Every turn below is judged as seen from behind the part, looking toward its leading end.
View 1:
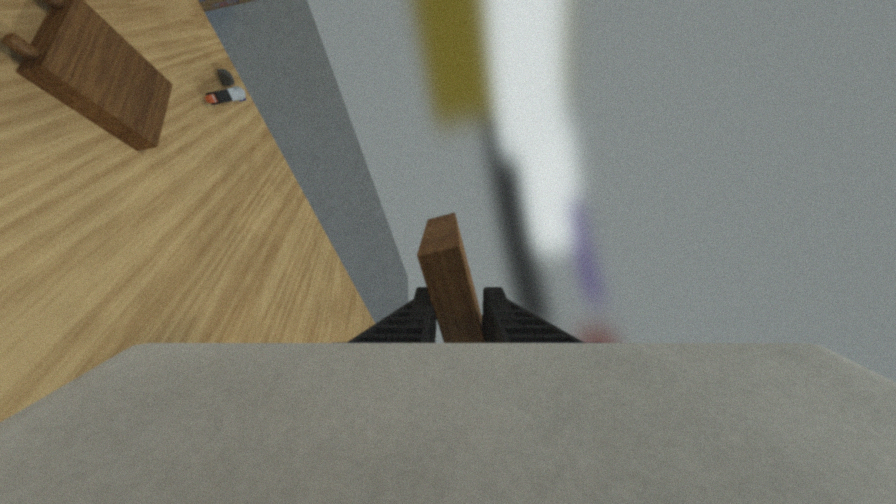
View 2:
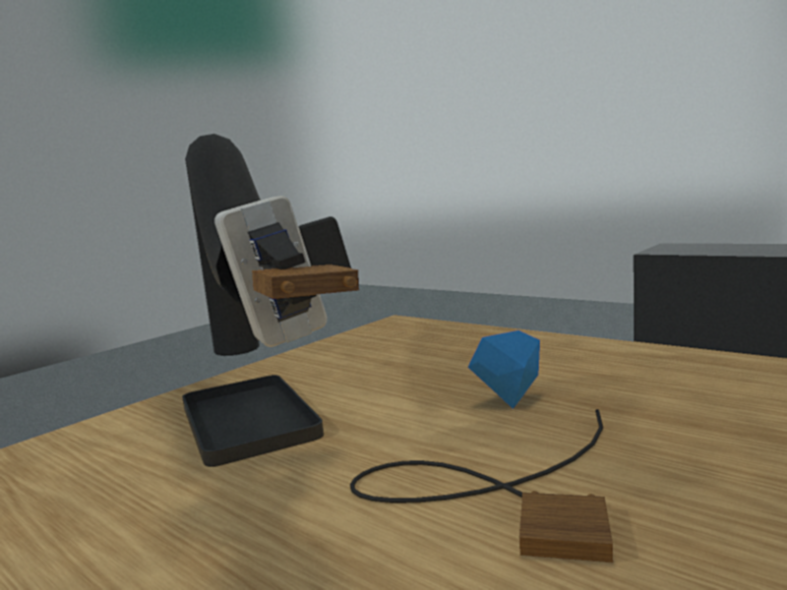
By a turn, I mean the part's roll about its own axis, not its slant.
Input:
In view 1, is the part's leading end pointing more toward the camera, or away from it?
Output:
away
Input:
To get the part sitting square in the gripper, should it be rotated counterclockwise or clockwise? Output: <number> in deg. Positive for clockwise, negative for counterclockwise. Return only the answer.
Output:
+15
